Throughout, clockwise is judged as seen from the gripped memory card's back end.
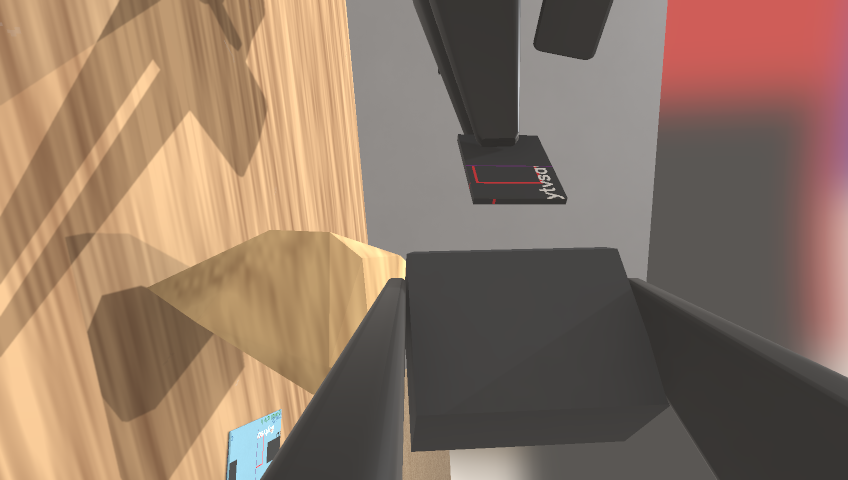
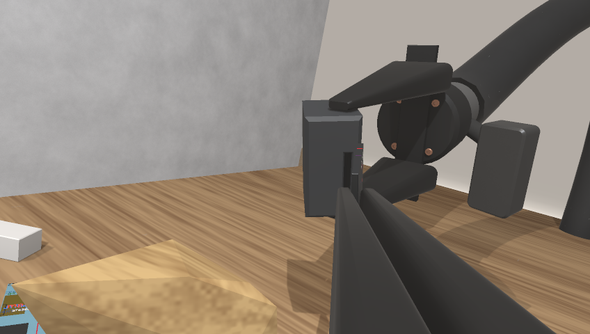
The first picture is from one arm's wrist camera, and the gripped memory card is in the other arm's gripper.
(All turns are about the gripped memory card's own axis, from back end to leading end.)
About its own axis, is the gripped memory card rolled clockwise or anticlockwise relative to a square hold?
anticlockwise

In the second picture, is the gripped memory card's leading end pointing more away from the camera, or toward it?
away
